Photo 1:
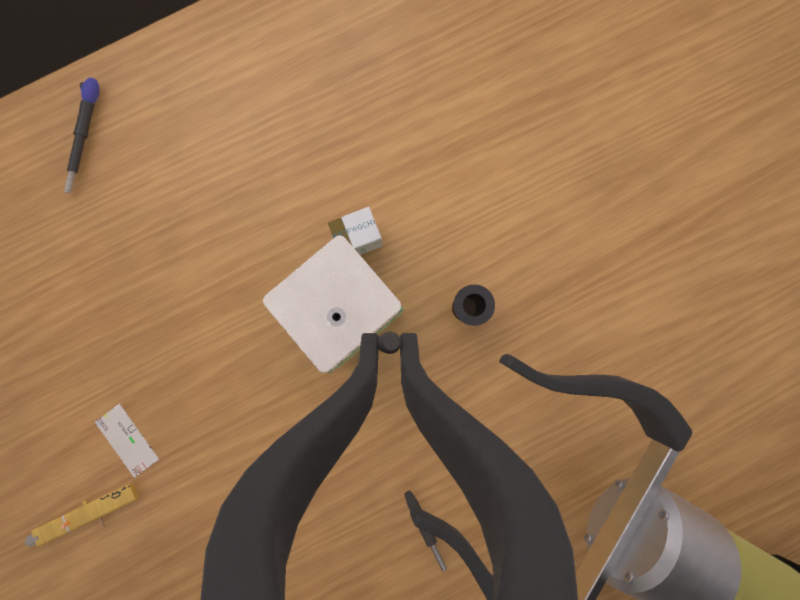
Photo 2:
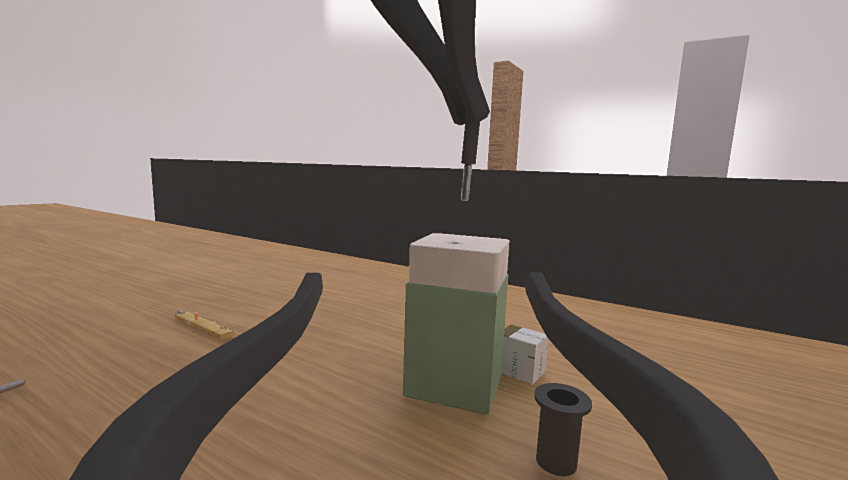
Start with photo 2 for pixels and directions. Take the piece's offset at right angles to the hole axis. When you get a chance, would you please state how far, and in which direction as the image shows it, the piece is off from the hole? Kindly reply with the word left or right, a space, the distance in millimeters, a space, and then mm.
right 3.7 mm

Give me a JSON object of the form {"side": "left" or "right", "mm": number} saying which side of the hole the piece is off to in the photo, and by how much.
{"side": "right", "mm": 3.7}

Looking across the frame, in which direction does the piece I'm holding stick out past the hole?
To the right.

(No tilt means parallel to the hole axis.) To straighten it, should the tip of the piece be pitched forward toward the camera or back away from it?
The tip should be pitched forward toward the camera.

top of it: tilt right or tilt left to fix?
left

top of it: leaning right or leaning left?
right

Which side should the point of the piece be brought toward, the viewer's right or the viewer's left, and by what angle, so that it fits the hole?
The viewer's right, 3°

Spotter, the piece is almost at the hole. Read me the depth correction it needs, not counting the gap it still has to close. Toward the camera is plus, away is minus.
-25.2 mm
